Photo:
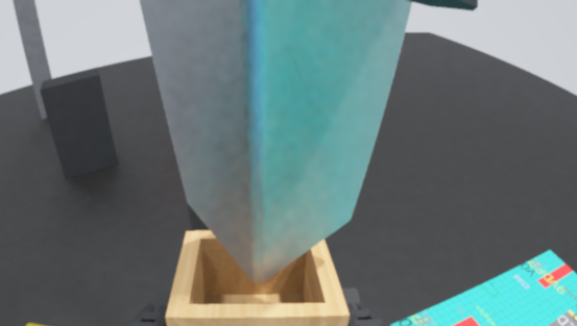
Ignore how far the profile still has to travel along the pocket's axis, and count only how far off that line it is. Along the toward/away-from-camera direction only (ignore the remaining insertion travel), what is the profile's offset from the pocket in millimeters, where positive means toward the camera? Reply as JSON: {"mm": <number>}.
{"mm": -3.9}
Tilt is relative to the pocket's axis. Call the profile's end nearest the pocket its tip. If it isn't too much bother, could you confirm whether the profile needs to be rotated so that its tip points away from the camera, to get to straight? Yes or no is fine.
No
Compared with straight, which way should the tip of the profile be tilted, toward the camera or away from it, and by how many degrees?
Toward the camera, 31°
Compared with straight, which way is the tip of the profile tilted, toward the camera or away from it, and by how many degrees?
Away from the camera, 31°
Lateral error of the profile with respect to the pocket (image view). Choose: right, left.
Right
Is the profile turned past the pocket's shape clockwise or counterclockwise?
counterclockwise
